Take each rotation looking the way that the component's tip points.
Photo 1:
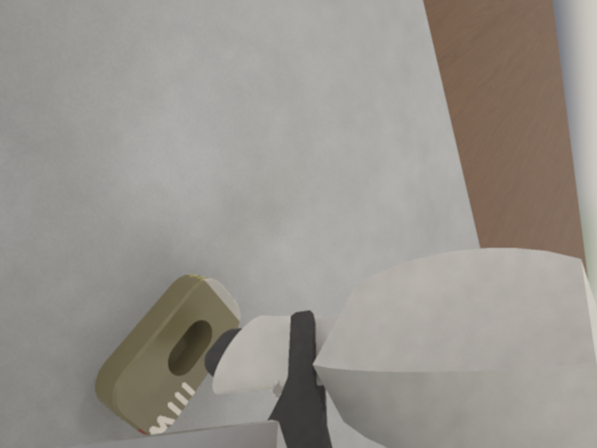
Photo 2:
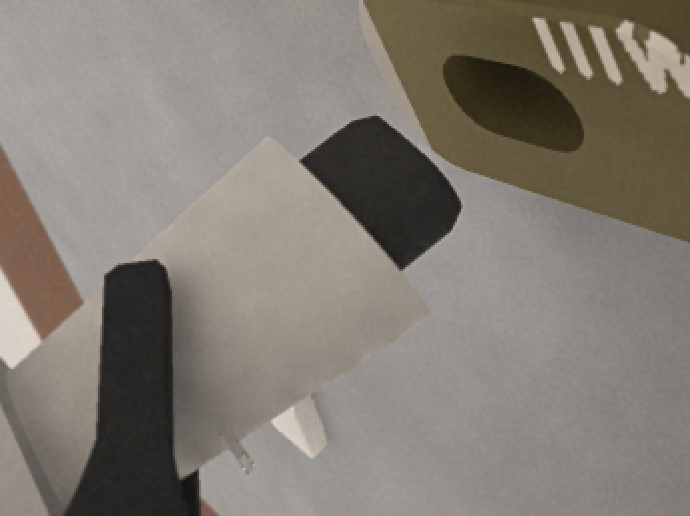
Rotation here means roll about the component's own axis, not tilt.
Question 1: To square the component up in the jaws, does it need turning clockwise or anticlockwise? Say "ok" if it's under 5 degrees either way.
ok
